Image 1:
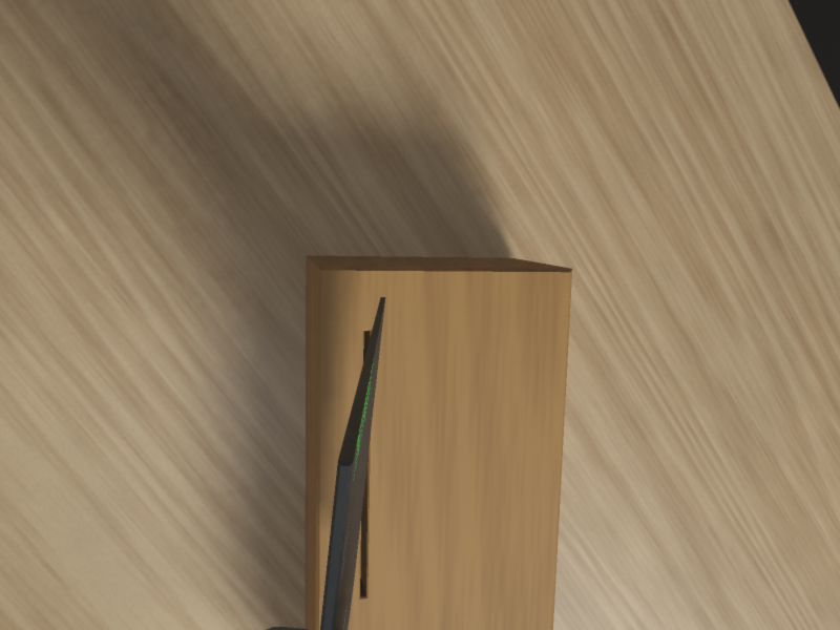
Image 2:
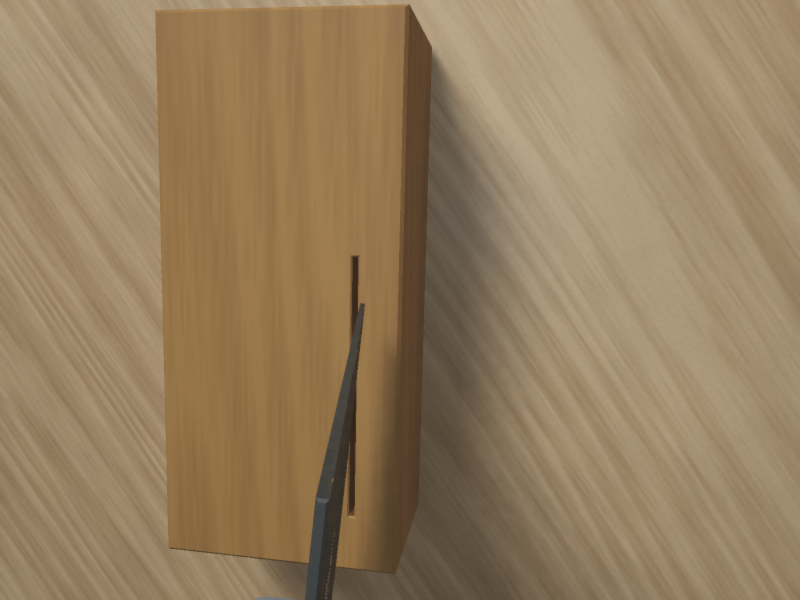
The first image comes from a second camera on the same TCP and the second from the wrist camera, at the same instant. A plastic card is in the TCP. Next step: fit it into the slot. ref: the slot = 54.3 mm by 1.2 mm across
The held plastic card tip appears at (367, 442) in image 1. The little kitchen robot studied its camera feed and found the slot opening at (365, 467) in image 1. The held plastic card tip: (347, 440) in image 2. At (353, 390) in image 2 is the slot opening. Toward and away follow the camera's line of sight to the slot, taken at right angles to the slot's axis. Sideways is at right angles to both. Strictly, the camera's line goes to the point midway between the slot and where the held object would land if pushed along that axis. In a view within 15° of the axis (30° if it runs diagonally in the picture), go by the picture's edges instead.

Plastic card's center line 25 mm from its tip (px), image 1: (359, 495)
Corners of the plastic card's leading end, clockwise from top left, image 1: (379, 304), (384, 304), (355, 573), (350, 572)
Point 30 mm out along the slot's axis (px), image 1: (392, 534)
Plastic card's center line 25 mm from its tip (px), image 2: (339, 495)
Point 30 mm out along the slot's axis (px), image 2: (309, 439)
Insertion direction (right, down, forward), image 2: [0.17, -0.13, 0.98]
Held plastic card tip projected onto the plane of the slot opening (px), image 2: (356, 427)
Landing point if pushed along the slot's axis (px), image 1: (361, 429)
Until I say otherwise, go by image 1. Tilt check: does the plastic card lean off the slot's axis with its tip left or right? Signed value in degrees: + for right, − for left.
10.2
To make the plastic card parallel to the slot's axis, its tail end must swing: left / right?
Right
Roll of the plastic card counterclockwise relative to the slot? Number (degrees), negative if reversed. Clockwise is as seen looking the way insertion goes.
-5.3
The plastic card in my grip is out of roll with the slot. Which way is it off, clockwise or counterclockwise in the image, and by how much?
Clockwise, by 5.3°.
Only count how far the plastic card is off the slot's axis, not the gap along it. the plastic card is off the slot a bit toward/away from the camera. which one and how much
toward, 7.5 mm
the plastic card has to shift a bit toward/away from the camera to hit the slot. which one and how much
away, 7.5 mm
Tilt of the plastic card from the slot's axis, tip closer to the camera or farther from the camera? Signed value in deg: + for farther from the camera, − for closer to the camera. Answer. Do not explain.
4.3
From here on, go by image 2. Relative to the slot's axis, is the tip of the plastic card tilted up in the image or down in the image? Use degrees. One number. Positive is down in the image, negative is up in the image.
-0.2
